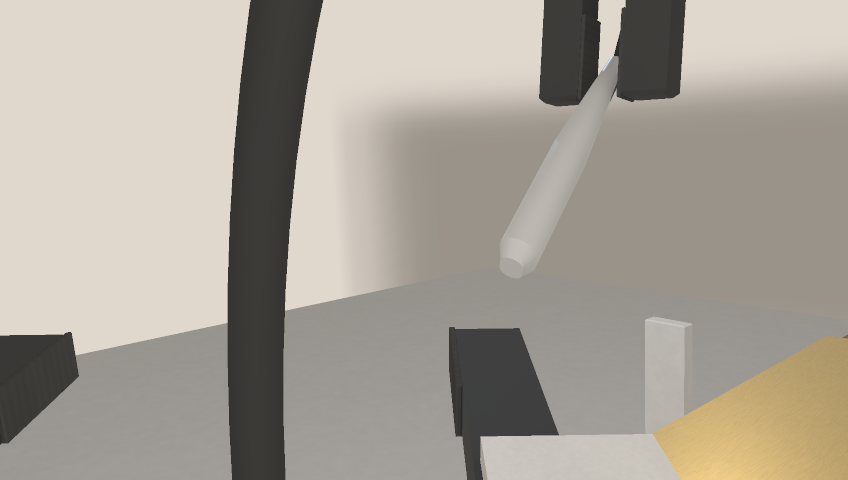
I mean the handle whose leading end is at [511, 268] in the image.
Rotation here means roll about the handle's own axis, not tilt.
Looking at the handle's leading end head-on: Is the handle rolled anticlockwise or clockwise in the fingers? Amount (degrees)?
clockwise, 29°

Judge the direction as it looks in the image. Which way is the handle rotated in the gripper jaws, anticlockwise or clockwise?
clockwise

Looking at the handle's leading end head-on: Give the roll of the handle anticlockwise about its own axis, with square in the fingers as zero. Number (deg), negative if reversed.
-29

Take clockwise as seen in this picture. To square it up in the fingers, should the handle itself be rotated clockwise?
no
